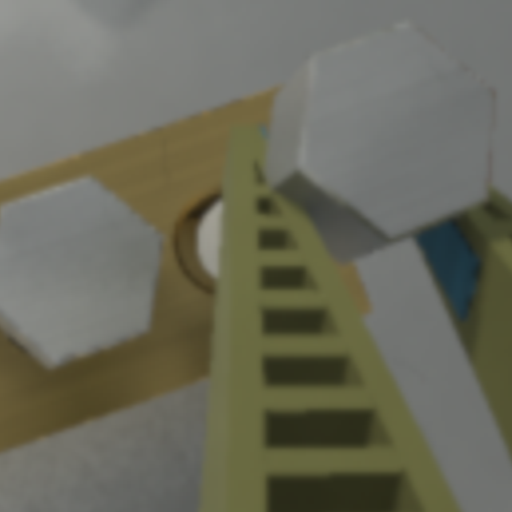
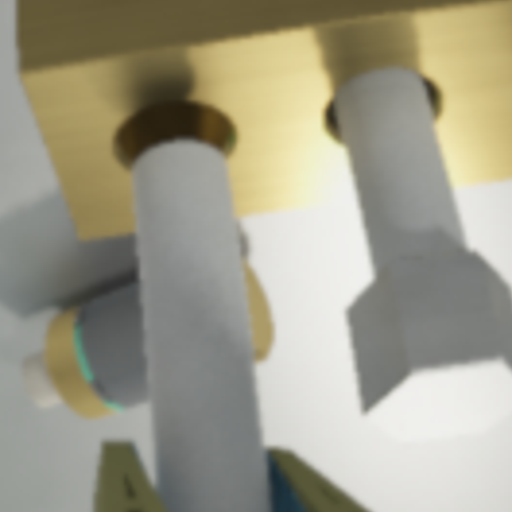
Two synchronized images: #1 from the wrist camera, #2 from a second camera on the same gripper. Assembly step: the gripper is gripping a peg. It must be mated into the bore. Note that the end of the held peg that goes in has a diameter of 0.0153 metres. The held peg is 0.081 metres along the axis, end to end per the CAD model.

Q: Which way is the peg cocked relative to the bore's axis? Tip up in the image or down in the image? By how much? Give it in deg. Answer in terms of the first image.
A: 0°
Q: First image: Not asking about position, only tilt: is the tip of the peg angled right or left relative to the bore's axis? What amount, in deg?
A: 0°
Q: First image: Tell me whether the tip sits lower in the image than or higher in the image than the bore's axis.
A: Lower
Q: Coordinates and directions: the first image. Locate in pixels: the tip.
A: x=240, y=242
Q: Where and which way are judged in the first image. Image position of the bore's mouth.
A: x=229, y=240
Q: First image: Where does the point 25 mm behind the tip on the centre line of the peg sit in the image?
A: x=276, y=217
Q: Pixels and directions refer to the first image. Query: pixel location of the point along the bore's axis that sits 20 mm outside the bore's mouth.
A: x=255, y=222
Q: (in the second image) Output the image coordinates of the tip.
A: x=179, y=172
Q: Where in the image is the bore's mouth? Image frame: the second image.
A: x=175, y=142
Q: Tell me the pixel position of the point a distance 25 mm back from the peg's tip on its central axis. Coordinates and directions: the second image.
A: x=195, y=309
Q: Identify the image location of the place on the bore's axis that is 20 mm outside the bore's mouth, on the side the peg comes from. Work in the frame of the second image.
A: x=187, y=244
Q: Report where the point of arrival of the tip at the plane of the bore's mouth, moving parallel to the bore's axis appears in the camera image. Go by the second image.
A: x=175, y=136
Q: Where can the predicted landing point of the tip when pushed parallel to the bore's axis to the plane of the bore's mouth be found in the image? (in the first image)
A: x=231, y=248
